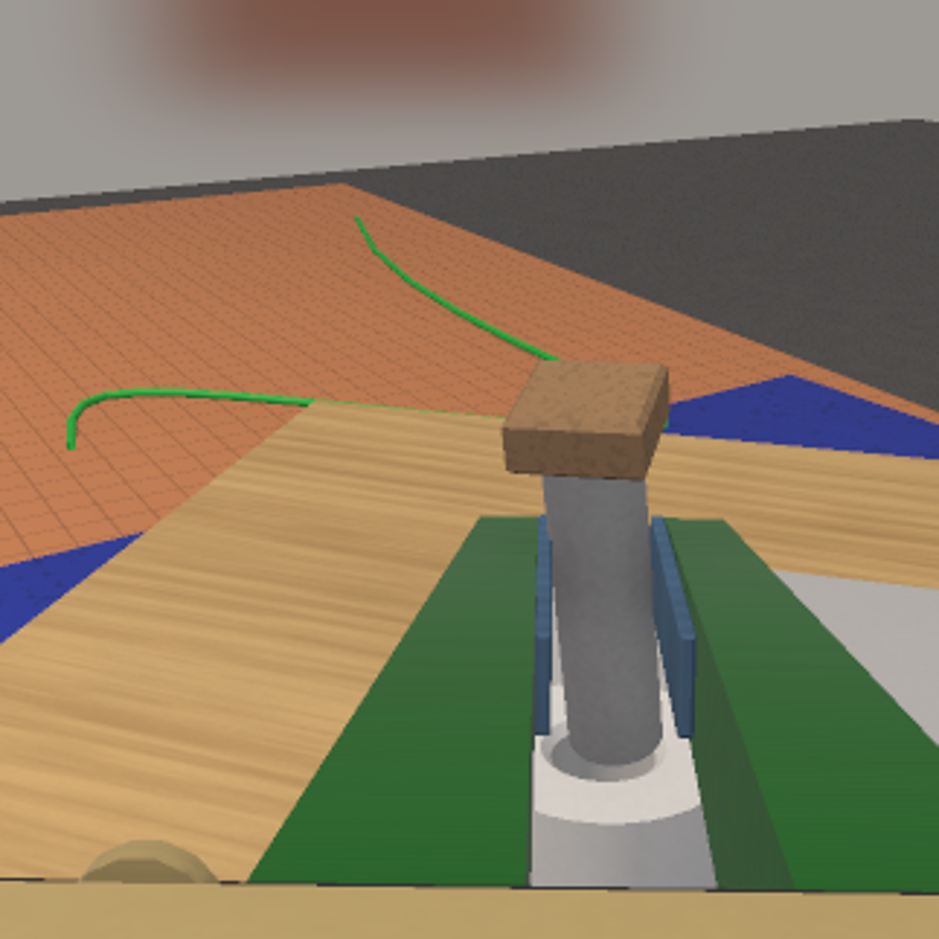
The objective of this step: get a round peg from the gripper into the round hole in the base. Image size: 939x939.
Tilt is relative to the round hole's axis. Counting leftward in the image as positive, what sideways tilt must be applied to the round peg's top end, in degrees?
-4.9°
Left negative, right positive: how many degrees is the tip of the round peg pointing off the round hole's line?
4.9°
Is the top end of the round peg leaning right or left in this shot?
Left.
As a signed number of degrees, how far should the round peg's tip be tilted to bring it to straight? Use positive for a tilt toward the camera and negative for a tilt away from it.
+10.1°
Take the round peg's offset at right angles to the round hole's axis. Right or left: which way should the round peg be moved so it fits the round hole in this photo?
left
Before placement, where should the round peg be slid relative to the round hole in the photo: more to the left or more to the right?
It should be slid more to the left.
